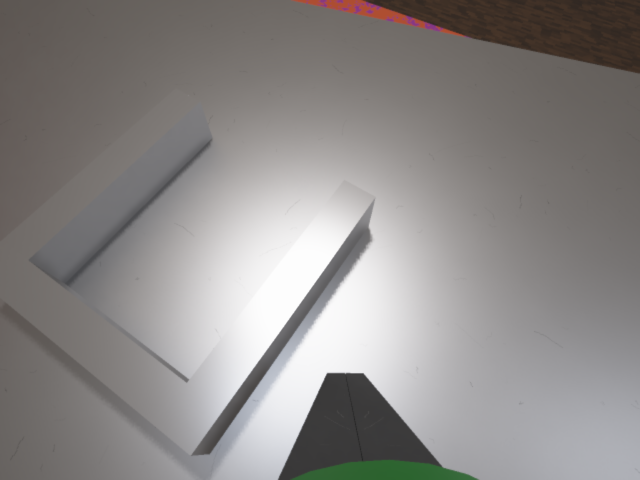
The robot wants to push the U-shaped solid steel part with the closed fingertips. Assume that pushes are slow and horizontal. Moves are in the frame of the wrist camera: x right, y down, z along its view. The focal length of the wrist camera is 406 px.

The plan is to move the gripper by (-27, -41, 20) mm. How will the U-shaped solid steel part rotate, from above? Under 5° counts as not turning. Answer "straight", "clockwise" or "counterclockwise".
counterclockwise
